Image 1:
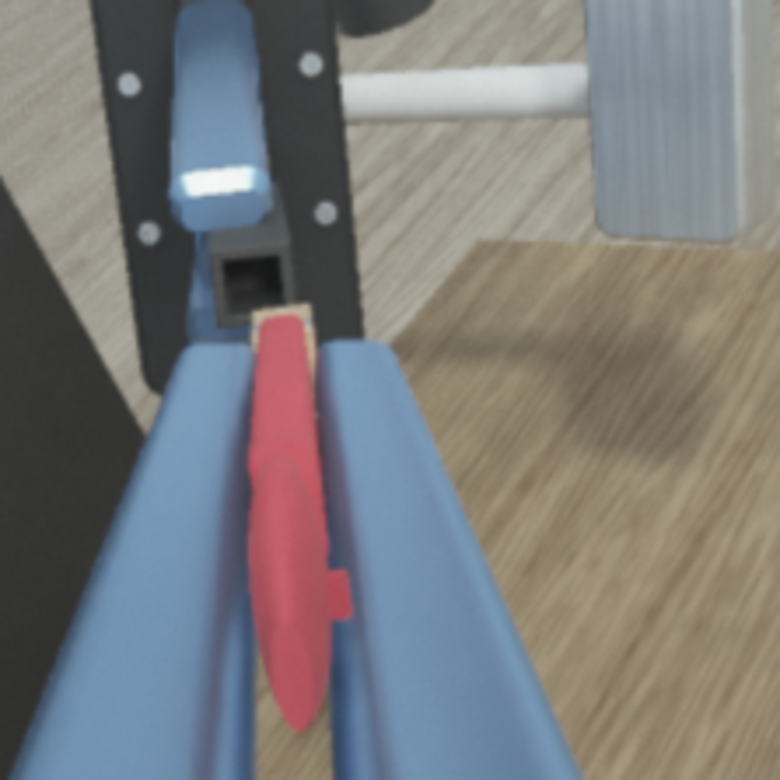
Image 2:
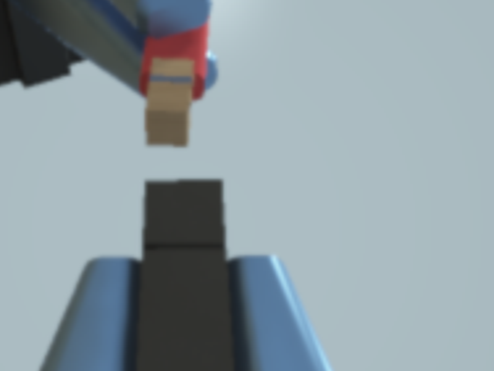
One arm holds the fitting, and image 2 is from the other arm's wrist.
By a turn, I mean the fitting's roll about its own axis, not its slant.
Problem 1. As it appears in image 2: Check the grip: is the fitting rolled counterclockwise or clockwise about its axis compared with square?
Clockwise
